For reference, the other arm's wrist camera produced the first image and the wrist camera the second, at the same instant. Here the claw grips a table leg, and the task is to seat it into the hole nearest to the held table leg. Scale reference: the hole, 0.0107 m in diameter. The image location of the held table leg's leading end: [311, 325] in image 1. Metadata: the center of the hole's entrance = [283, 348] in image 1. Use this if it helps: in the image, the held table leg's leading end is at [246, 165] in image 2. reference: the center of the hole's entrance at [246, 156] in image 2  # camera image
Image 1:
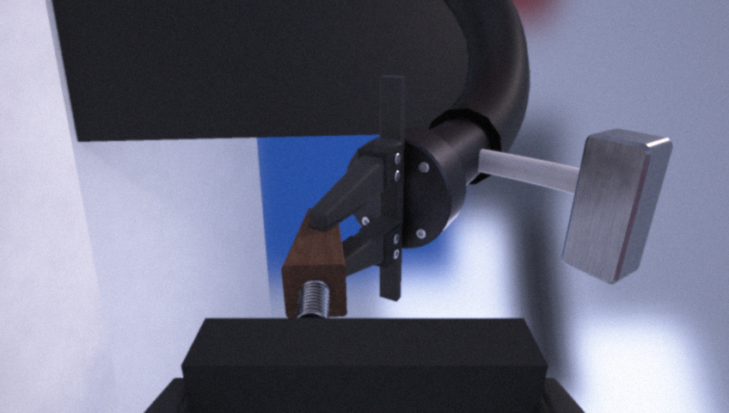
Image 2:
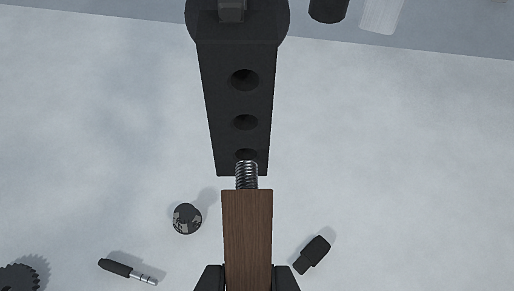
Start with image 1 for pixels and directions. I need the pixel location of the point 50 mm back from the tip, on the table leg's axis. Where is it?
[320, 242]
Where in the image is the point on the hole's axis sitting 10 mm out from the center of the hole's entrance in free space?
[288, 325]
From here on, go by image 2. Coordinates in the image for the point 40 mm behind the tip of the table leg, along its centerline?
[247, 257]
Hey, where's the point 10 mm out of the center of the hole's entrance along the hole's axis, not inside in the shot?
[246, 174]
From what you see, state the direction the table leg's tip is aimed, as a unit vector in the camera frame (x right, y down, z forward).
[-0.03, -0.82, 0.57]
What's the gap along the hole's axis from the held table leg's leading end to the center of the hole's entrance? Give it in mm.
9.4 mm
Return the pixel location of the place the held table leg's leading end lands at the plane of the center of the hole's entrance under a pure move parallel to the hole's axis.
[246, 147]
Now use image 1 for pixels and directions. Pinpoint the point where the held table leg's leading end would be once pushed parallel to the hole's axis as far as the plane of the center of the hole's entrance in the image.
[307, 347]
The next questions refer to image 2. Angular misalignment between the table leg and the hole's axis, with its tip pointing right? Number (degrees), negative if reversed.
-1
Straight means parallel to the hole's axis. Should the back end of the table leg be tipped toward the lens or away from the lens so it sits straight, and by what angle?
Toward the lens, 2°
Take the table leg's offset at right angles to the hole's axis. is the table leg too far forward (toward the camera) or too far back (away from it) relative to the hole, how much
too far forward, 6.7 mm
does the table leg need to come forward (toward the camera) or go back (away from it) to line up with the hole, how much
back, 6.7 mm
